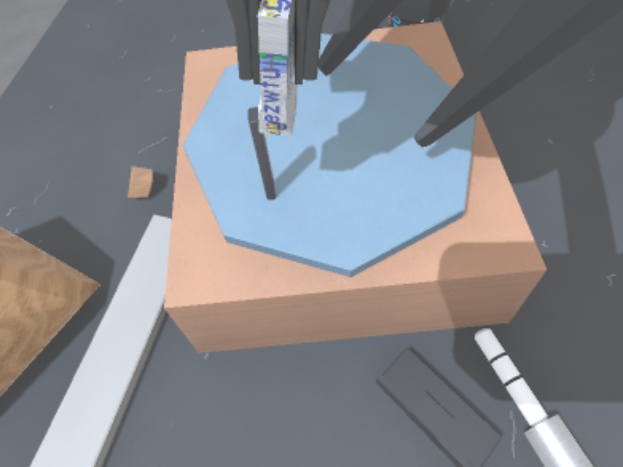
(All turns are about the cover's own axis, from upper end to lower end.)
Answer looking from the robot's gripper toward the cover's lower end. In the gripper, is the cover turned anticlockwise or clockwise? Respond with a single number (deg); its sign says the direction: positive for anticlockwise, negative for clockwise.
-8
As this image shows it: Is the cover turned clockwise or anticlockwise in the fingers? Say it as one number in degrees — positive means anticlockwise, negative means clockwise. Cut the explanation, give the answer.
-8
